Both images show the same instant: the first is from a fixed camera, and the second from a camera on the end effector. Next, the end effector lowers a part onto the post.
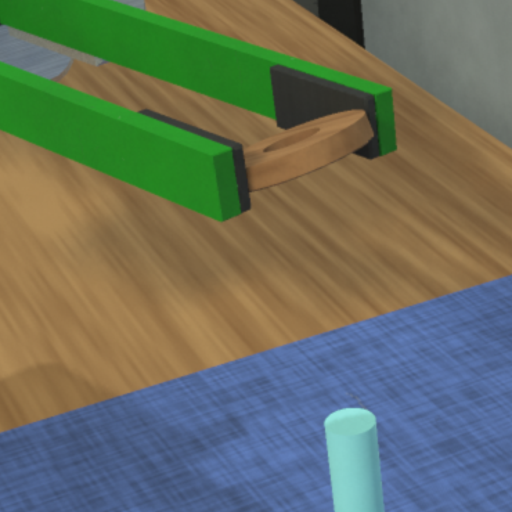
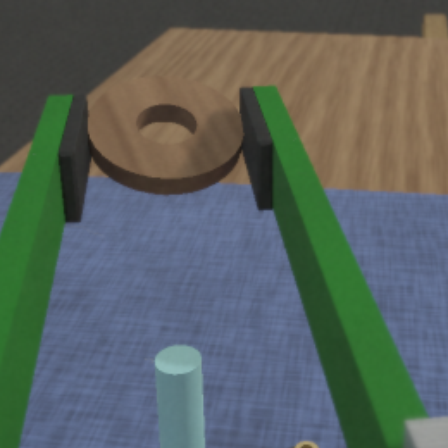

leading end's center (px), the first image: (301,162)
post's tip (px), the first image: (350,421)
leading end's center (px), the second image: (165,141)
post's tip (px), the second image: (178,359)
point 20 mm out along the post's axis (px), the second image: (173,271)
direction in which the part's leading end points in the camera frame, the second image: [-0.13, 0.76, 0.64]
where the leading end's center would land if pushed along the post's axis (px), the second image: (178,378)
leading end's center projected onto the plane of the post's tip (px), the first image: (329,410)

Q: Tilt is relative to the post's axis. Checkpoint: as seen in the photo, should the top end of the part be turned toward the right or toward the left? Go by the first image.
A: right

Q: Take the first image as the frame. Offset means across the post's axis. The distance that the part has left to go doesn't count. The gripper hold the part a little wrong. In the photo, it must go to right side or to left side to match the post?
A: Right side

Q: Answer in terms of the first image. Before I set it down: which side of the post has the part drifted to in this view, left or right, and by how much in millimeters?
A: Left, 3.6 millimeters

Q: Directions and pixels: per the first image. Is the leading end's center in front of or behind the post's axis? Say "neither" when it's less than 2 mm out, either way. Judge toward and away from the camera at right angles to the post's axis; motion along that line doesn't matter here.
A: behind

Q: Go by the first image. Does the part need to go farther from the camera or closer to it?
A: Closer to the camera, by 4.7 mm.

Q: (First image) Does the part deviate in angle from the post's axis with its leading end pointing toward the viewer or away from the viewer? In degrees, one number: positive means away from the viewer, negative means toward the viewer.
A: -13.2
